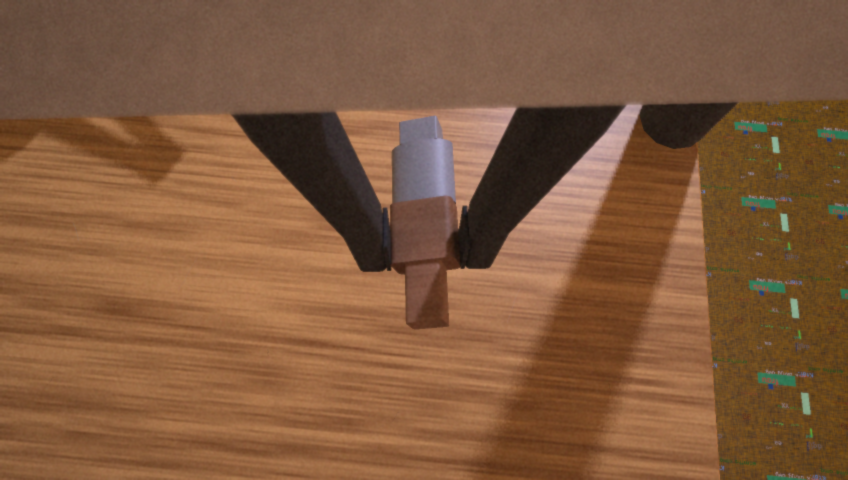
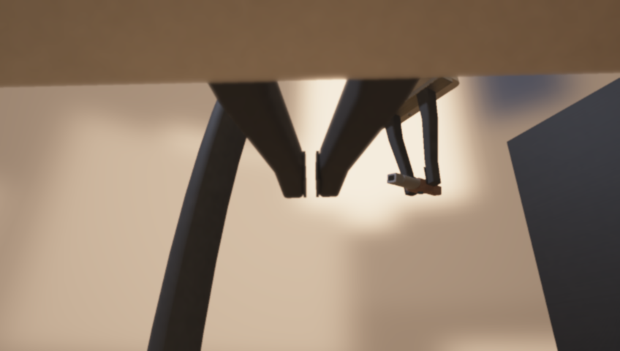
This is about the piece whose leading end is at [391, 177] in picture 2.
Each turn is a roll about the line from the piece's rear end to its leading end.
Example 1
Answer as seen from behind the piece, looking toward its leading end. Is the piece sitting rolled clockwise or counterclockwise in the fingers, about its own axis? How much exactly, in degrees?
counterclockwise, 15 degrees
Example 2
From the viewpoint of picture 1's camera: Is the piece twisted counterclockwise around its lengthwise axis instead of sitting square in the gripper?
yes
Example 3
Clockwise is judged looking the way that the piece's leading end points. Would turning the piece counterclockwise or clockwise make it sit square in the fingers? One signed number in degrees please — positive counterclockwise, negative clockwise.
-15
